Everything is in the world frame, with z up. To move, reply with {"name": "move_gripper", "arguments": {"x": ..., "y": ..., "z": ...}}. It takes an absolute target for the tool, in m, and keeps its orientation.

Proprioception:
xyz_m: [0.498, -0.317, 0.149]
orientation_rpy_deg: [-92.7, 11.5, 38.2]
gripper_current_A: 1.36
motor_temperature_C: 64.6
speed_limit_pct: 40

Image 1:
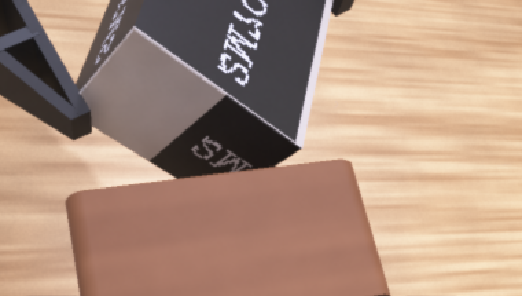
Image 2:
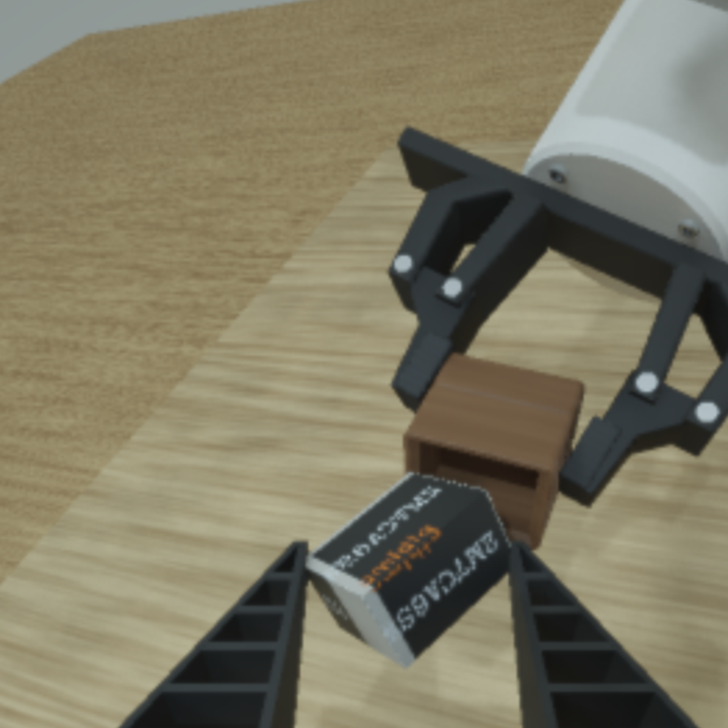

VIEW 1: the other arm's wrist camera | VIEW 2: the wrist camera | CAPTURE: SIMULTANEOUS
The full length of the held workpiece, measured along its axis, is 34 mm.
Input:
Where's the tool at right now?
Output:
[0.498, -0.317, 0.149]

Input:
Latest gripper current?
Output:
1.36 A
